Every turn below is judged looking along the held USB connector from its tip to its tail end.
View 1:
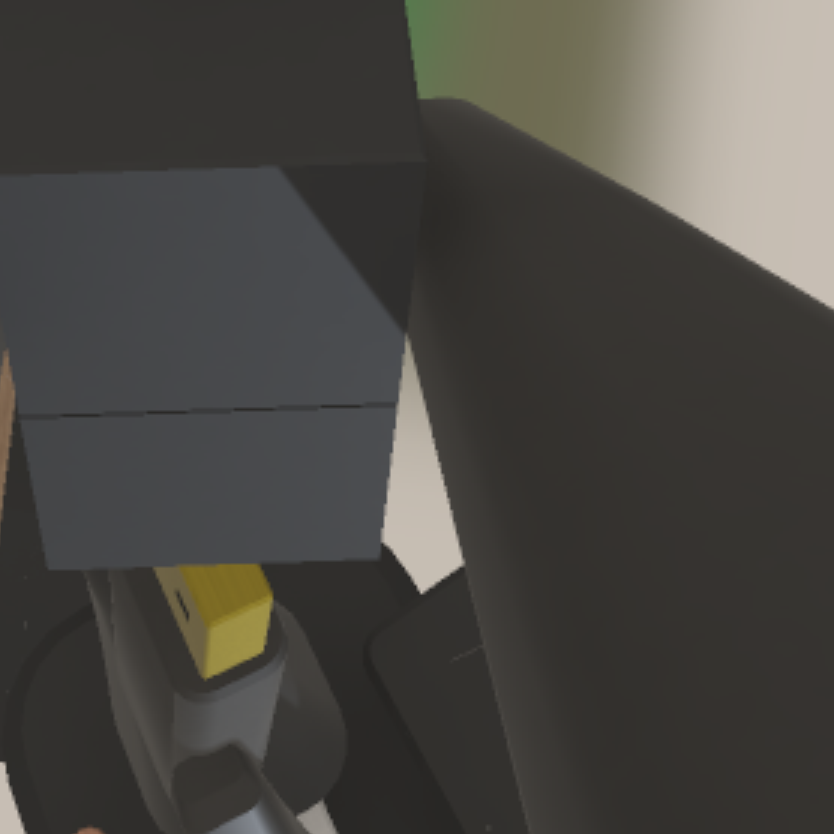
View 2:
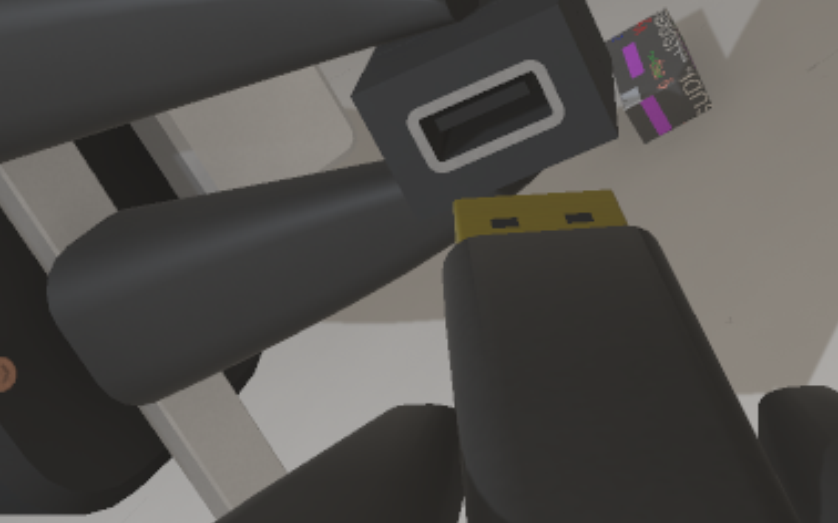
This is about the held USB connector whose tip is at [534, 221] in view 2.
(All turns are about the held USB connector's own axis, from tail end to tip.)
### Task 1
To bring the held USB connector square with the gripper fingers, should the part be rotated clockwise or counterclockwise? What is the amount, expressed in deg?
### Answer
Clockwise, 2°
